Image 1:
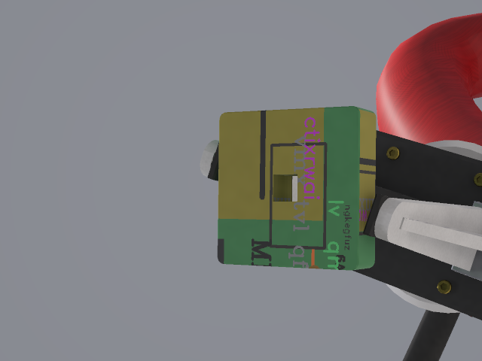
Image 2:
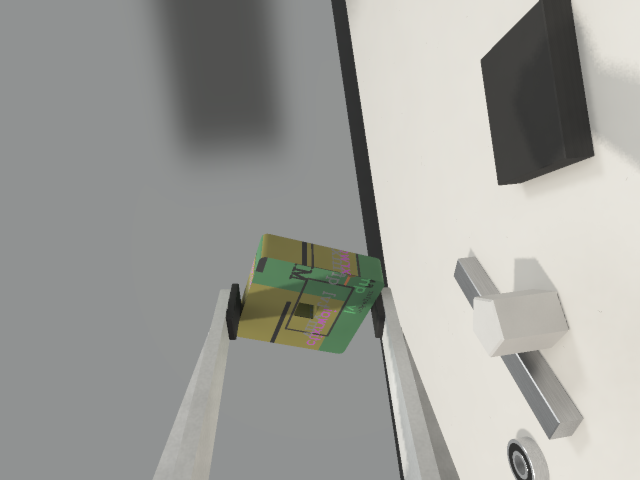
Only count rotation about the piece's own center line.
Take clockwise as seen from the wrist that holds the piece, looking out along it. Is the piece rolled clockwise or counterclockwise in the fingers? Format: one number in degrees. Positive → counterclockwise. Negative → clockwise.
-17.2

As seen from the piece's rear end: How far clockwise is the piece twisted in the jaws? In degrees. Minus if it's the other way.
17.2

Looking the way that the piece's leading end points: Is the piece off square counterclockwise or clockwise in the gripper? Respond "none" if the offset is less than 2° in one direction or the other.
Clockwise

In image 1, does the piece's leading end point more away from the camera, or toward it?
Toward

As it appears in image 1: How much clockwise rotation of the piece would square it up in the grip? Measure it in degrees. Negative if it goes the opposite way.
17.2
